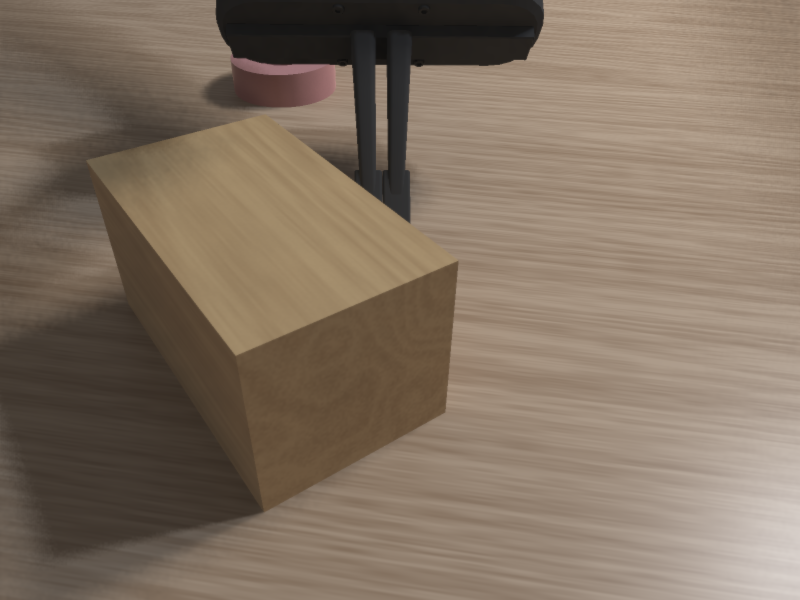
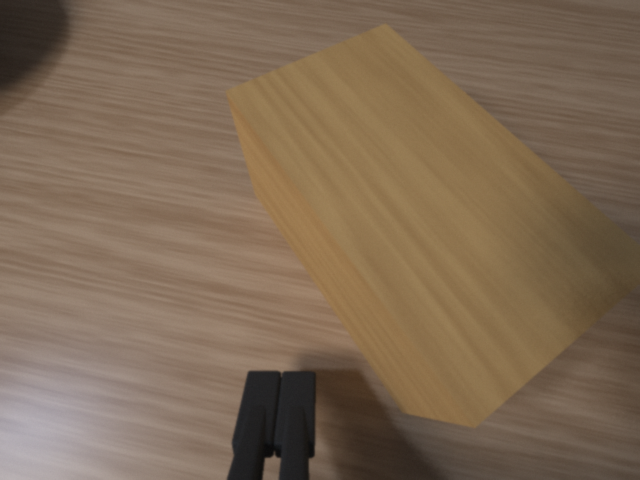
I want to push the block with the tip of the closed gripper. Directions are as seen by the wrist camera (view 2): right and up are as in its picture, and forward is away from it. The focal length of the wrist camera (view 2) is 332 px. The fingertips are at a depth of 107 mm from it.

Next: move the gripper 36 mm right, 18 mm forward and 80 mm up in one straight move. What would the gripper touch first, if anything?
The block
